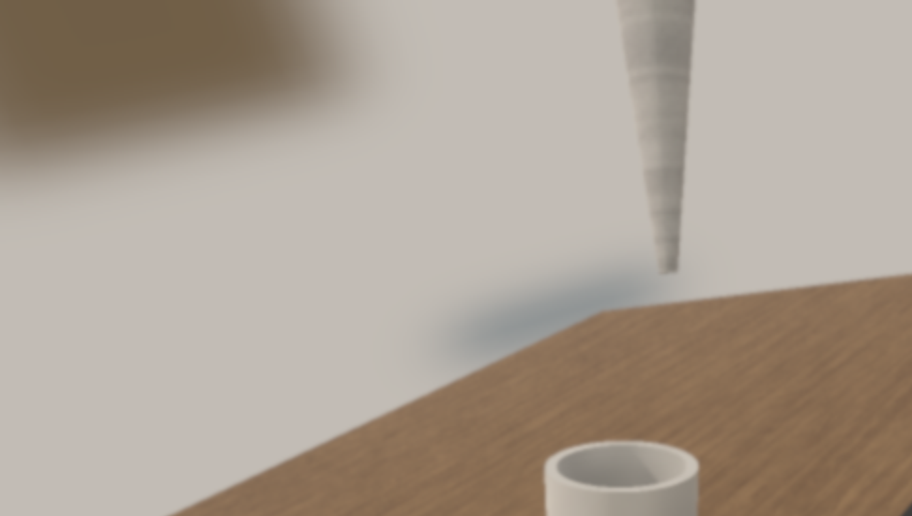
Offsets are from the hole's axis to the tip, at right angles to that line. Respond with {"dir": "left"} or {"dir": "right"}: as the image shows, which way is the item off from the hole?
{"dir": "right"}

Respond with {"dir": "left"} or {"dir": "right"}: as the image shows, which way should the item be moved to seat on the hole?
{"dir": "left"}

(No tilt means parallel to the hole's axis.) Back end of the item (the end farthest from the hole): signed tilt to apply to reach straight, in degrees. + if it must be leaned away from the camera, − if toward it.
-9°

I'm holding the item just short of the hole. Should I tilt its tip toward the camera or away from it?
Away from the camera.

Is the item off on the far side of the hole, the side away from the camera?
Yes

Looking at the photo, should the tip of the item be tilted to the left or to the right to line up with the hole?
To the left.

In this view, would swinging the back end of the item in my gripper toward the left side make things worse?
Yes

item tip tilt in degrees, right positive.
3
